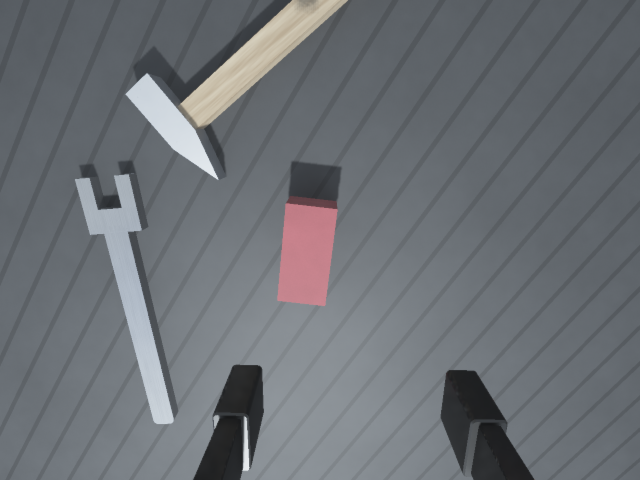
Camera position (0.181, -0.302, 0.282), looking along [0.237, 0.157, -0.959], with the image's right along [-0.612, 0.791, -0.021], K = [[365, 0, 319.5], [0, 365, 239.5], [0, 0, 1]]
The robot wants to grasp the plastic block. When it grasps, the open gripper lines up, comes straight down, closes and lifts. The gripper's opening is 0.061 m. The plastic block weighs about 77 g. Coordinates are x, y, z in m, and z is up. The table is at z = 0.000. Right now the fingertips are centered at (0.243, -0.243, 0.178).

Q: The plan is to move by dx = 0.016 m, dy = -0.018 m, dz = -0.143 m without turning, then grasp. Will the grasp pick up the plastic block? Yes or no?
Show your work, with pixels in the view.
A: Open fingertips: (264, 257) and (349, 259)
Their height above the table: 0.035 m
Way in: clear.
Between the pads: nothing. They close 0.004 m short of it.
Answer: No

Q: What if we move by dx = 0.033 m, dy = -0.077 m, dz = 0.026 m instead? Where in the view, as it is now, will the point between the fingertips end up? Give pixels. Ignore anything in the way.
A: (47, 388)

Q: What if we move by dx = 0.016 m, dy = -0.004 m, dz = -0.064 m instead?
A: (318, 324)
